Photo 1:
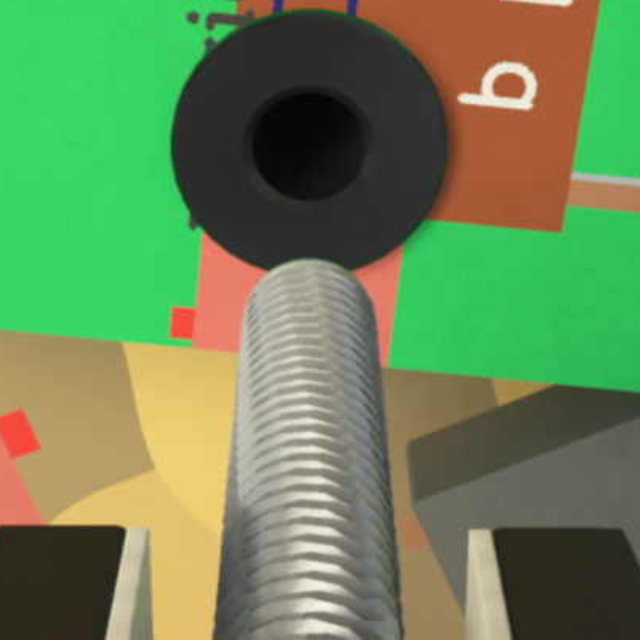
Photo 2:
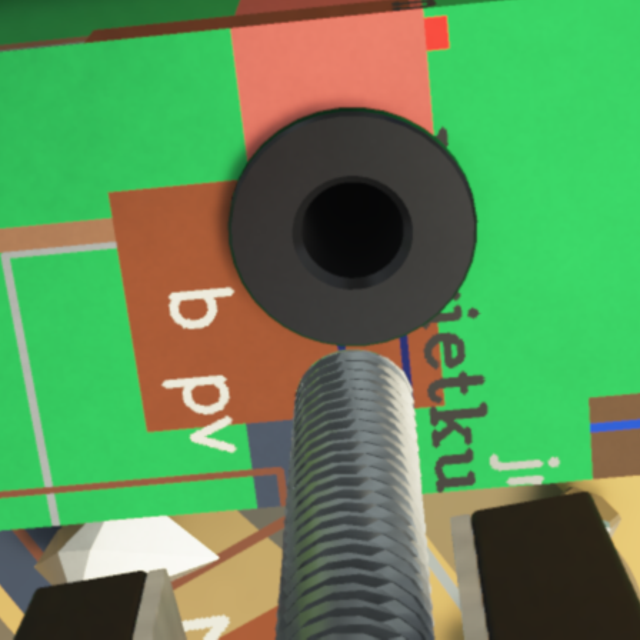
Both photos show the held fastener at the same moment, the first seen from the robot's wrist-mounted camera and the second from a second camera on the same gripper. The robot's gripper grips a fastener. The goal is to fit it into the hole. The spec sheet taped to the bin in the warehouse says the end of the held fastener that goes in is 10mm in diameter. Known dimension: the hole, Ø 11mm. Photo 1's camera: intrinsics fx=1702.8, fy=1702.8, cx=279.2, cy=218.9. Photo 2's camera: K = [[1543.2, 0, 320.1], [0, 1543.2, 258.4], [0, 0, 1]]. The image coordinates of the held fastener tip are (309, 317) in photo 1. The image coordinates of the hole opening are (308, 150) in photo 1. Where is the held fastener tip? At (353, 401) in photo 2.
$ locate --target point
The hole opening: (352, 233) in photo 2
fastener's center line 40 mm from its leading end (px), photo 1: (308, 629)
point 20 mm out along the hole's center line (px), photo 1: (308, 222)
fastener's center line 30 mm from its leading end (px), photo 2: (354, 604)
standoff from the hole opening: 41 mm
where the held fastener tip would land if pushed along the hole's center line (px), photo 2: (352, 235)
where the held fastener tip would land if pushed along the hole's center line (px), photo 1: (309, 148)
